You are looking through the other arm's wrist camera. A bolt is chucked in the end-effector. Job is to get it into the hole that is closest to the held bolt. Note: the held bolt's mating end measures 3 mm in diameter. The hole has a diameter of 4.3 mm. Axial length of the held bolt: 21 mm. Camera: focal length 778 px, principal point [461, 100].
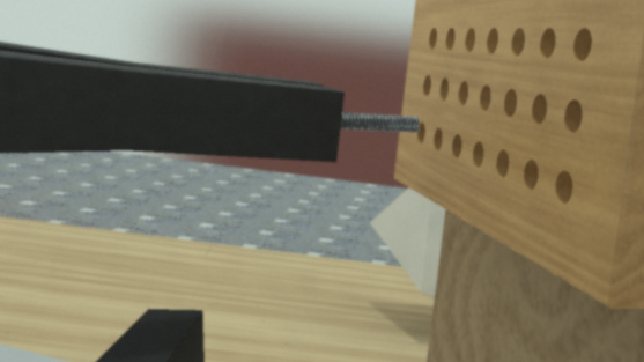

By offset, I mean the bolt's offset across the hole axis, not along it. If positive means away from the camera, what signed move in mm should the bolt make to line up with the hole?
+1.7 mm
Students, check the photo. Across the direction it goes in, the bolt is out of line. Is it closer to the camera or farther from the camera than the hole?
Closer
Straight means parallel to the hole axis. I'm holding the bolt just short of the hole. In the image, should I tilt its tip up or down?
Down
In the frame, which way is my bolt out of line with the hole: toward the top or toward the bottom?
top
